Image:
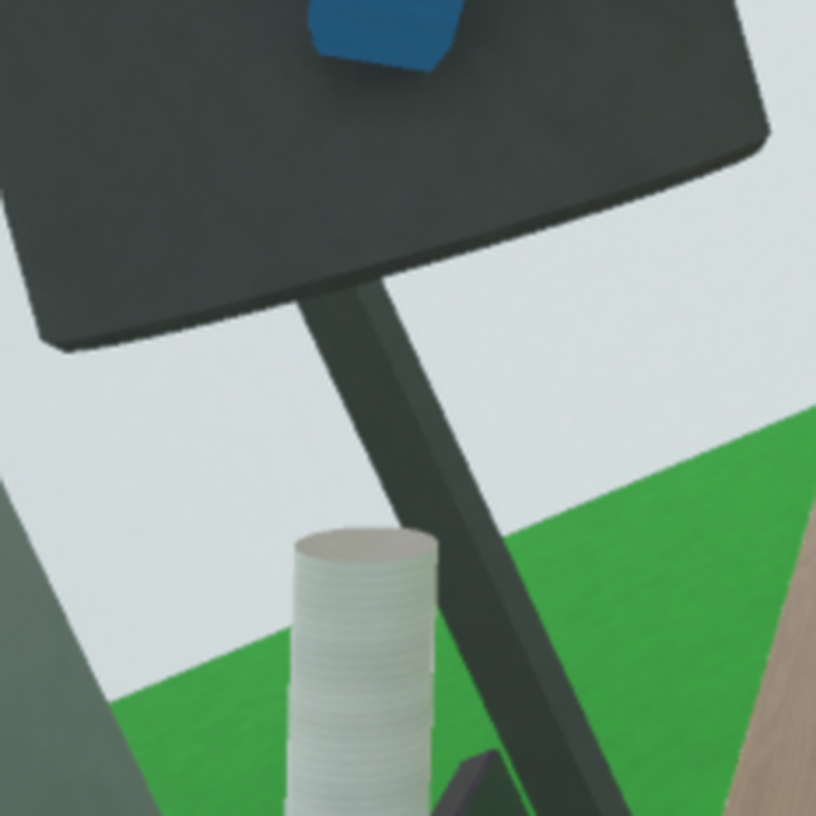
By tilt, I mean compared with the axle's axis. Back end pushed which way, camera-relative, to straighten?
Toward the camera.
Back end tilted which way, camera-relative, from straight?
Away from the camera.
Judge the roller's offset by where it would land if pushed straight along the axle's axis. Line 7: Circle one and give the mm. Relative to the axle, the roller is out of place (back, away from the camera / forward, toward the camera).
Back, away from the camera, 2.6 mm
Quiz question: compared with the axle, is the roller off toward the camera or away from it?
Away from it
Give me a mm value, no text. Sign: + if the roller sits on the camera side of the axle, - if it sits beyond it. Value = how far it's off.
-2.6
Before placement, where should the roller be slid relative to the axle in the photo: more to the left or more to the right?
It should be slid more to the left.
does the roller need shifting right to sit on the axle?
no
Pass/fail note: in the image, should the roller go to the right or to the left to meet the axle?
To the left
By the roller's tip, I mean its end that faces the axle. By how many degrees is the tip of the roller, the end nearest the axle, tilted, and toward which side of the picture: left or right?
17° to the right
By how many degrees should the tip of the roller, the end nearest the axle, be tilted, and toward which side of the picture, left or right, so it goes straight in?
17° to the left
